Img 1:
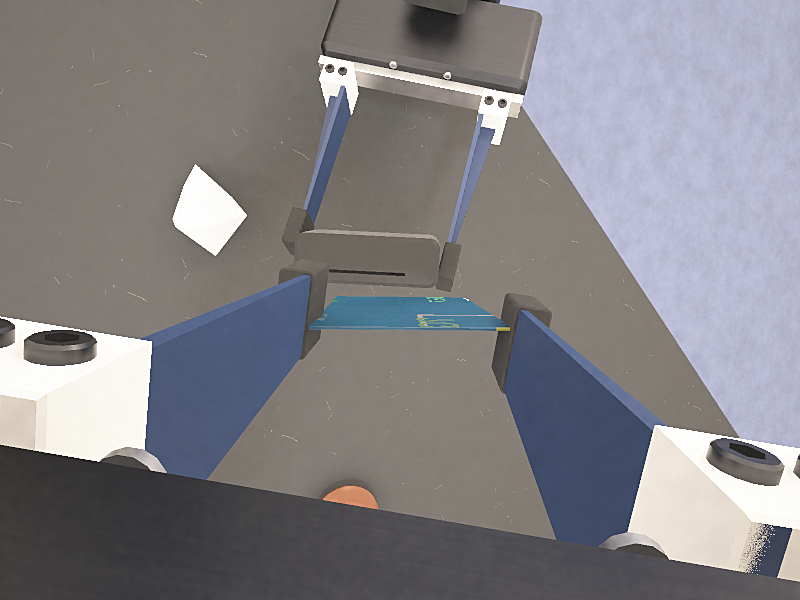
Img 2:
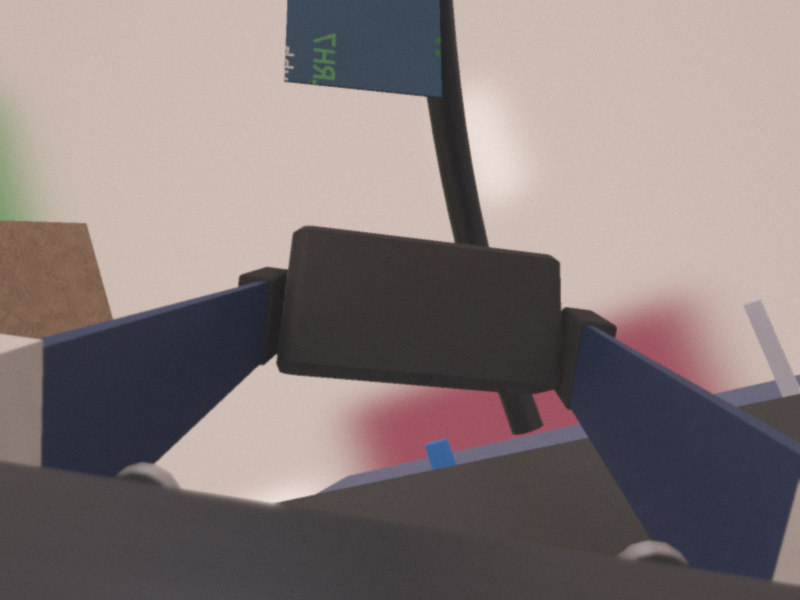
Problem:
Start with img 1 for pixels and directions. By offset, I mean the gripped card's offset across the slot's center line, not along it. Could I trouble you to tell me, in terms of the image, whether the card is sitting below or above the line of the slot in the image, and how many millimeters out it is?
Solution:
Below, 3.3 mm

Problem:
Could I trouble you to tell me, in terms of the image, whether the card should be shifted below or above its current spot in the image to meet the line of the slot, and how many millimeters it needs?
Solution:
Above, 3.3 mm

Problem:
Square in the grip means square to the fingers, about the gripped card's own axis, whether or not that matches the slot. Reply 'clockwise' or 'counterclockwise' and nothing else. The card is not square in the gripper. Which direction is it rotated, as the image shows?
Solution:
counterclockwise

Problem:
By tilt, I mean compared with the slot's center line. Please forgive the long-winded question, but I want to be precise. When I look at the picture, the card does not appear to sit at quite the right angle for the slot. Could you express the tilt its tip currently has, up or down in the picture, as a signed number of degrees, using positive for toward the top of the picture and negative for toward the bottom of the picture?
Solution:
-4°

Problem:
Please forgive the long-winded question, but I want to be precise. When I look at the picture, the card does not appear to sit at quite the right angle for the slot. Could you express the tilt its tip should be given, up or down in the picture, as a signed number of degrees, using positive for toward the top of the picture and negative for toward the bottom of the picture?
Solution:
+4°

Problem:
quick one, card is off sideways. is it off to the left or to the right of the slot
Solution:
to the right

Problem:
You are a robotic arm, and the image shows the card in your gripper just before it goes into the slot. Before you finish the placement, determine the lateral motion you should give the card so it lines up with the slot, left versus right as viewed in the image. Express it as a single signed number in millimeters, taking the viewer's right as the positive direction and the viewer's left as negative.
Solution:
-28.3 mm

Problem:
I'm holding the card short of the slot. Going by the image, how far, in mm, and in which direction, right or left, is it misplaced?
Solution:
28.3 mm, right

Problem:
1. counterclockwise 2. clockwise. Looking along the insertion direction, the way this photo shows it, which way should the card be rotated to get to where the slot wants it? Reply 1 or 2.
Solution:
2

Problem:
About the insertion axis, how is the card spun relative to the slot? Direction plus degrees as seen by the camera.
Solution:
CCW 2°

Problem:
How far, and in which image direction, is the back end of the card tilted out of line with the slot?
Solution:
5° to the right

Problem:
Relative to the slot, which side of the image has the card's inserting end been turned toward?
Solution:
Left
